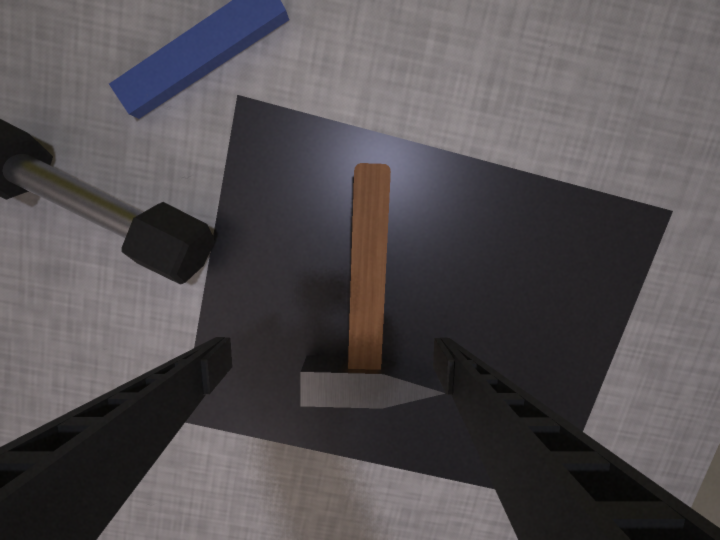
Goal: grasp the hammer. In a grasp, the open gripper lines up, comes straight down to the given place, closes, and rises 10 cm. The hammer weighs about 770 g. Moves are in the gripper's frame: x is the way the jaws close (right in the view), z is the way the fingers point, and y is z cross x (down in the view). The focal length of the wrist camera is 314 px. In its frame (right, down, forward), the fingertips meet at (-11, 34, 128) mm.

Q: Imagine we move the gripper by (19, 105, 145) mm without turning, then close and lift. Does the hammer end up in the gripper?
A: No
